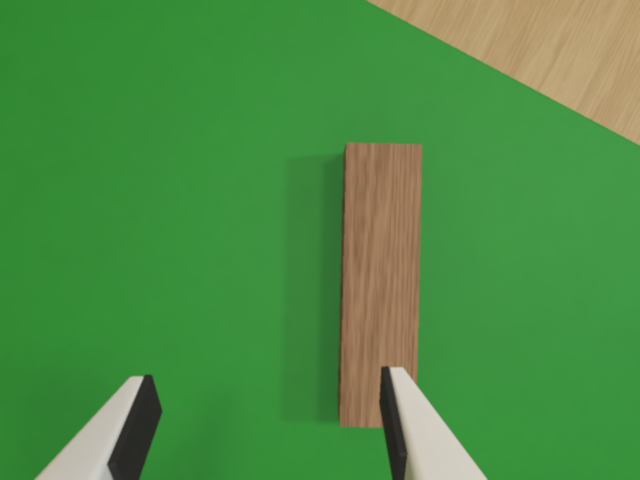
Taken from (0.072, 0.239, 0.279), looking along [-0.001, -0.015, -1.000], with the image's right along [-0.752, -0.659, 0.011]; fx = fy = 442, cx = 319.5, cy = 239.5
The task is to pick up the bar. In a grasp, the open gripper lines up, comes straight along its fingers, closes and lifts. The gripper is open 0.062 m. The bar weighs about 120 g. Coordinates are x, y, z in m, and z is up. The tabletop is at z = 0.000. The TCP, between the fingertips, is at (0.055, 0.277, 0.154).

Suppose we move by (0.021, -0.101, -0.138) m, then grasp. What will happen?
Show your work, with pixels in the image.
Open fingertips: (327, 162) and (431, 159)
Their height above the table: 0.017 m
Way in: clear.
The fingers overlap it by 0.017 m from their tips.
Width at the pads: 0.044 m
Once gripped, the pads press on it head-on.
Weight: about 120 g
Center of mass: (377, 282)
The pads can hold that.
Answer: It's held firmly, and lifts cleanly.

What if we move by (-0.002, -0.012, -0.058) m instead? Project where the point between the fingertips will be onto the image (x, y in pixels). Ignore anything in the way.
(306, 323)

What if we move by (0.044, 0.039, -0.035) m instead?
(112, 358)

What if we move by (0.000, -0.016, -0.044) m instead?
(308, 319)
